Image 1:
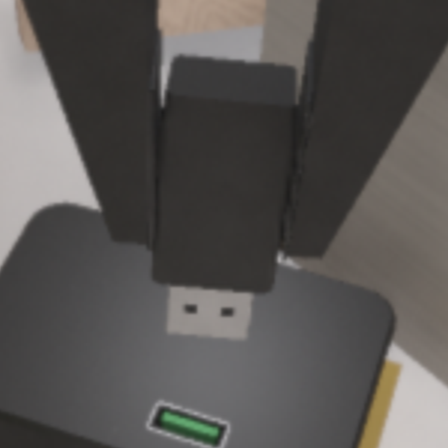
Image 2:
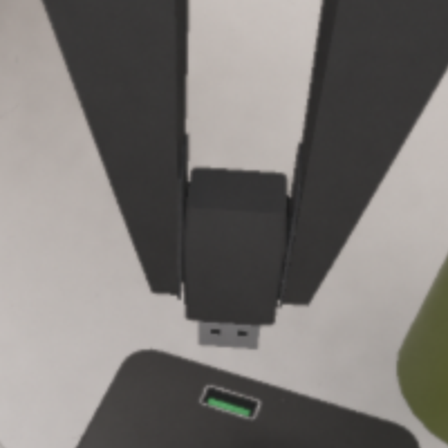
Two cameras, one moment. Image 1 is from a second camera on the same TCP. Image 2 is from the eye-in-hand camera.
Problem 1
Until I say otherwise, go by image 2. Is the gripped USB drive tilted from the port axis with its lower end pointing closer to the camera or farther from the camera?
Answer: Farther
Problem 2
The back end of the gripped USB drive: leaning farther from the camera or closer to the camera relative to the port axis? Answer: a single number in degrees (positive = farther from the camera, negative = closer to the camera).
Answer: -7.4
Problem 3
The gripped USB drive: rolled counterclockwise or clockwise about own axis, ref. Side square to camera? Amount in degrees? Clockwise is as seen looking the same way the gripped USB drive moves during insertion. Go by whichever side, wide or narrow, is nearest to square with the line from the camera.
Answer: Clockwise, 0.8°
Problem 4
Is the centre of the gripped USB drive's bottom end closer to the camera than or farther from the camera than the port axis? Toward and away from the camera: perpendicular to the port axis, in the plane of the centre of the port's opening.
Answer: Closer
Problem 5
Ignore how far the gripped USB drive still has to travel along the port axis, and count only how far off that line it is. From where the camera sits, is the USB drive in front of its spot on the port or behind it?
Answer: in front
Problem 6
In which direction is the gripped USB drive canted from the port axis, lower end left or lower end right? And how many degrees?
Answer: Right, 1.2°
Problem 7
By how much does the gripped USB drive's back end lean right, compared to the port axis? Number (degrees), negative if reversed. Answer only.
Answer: -1.2
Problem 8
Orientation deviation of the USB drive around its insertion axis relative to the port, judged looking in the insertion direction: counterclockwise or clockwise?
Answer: counterclockwise
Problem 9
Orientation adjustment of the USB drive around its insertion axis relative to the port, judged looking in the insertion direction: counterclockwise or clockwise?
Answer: clockwise
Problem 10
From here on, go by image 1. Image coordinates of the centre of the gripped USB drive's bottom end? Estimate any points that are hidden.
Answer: [207, 326]
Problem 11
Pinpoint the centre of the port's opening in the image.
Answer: [188, 426]
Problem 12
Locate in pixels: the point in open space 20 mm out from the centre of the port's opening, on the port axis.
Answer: [192, 358]
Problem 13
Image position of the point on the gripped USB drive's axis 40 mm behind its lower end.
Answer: [231, 100]
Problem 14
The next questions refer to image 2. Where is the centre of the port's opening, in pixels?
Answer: [230, 402]
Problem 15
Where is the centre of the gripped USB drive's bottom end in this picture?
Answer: [228, 338]
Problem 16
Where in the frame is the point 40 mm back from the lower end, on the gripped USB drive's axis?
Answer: [236, 202]
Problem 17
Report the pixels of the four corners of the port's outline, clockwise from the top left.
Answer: [208, 386], [259, 402], [252, 418], [201, 402]
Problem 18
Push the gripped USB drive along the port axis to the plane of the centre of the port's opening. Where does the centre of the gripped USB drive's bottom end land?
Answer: [221, 410]
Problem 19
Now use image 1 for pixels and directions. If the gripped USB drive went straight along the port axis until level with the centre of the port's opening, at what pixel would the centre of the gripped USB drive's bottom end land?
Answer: [200, 414]
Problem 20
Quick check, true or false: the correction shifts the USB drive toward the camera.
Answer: True
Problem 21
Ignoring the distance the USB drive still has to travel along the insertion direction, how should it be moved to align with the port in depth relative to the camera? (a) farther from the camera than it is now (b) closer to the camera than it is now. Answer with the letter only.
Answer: b
